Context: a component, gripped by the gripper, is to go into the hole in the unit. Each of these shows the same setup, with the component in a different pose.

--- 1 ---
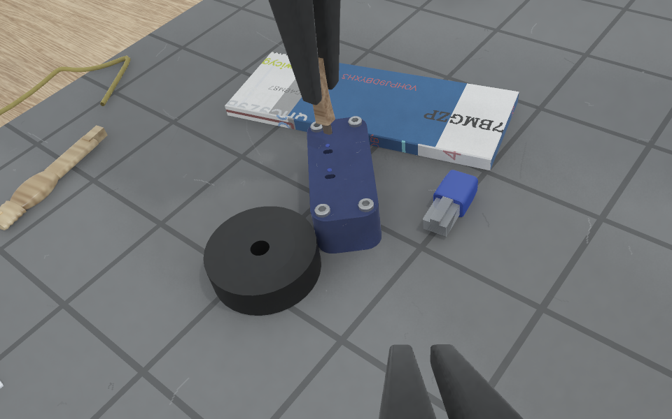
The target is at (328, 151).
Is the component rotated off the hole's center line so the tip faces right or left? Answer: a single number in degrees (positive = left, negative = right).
-2

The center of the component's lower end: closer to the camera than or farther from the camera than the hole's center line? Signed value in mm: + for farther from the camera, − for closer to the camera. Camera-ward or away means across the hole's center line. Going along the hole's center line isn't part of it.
3

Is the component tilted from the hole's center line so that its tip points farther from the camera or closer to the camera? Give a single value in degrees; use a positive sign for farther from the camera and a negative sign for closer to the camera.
-4

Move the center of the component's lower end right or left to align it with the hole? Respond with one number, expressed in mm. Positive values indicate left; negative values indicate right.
1
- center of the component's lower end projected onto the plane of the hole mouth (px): (330, 147)

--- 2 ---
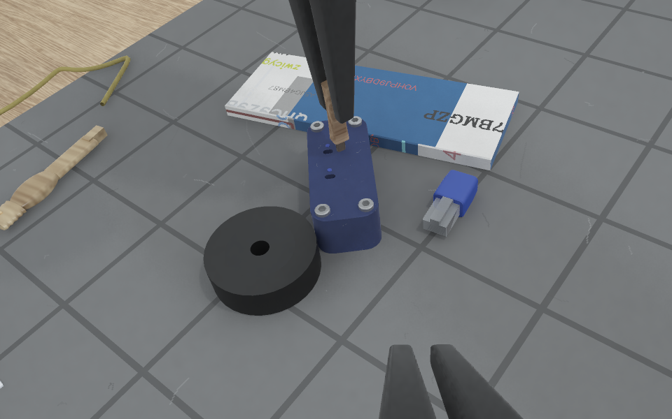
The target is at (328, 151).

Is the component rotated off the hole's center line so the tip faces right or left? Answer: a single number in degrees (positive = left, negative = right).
0

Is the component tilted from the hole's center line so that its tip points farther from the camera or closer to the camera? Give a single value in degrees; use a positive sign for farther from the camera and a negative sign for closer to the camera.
0

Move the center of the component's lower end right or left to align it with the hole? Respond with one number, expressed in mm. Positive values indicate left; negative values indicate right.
6
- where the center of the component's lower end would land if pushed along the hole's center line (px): (341, 149)
